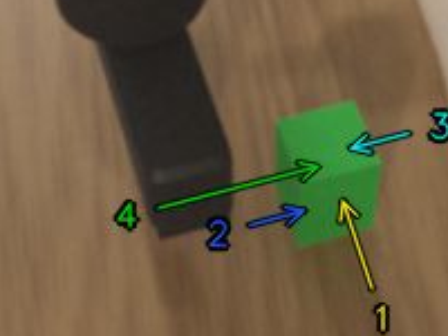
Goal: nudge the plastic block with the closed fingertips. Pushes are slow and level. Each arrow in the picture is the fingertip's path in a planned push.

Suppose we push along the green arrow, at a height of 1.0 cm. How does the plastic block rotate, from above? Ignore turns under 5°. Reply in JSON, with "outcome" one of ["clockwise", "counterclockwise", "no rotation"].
{"outcome": "clockwise"}
